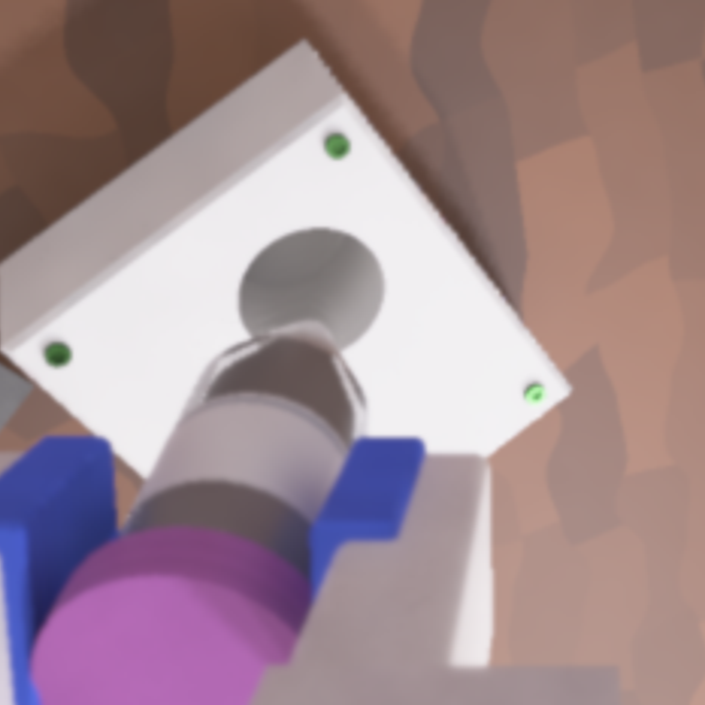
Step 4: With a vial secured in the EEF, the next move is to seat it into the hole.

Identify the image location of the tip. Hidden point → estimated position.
x=310, y=337

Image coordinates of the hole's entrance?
x=312, y=295

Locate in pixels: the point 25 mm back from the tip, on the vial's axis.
x=268, y=449

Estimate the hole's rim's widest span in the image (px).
151

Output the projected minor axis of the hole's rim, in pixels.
130

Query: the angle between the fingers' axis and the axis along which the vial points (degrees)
14

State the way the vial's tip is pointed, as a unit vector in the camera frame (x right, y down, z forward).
[0.00, -0.43, 0.90]

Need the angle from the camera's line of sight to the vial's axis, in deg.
31

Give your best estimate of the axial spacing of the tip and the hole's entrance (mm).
37.8

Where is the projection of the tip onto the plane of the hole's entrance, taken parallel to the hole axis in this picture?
x=257, y=218

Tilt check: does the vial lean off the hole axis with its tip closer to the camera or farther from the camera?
farther

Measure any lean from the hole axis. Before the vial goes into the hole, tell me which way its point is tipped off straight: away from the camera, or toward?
Away

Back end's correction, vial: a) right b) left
a

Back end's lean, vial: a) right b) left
b

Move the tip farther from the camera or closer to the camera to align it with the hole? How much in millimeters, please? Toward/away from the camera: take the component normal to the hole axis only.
15.6 mm farther

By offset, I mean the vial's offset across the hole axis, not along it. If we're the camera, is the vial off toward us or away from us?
toward us
